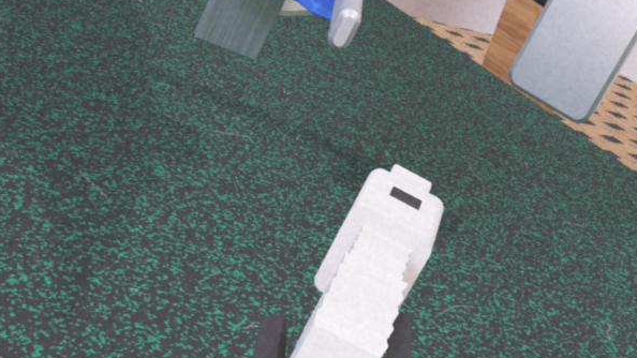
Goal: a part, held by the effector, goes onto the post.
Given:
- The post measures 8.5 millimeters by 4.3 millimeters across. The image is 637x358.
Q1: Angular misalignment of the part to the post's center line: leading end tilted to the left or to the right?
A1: right

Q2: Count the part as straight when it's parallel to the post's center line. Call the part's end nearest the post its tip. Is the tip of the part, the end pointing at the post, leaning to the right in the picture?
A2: Yes

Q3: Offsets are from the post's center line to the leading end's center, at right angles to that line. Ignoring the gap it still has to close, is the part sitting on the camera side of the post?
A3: No

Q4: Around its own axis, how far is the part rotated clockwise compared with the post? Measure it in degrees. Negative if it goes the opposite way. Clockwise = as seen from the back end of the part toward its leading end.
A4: -0.8

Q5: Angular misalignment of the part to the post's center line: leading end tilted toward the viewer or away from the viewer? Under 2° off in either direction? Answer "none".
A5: away

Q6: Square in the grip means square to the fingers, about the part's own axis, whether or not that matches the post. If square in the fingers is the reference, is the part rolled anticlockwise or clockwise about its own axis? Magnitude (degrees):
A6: 27.1° clockwise
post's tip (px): (343, 31)
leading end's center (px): (399, 198)
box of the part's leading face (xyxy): [367, 163, 432, 234]
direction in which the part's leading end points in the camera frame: [0.10, -0.33, 0.94]
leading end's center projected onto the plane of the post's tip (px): (399, 192)
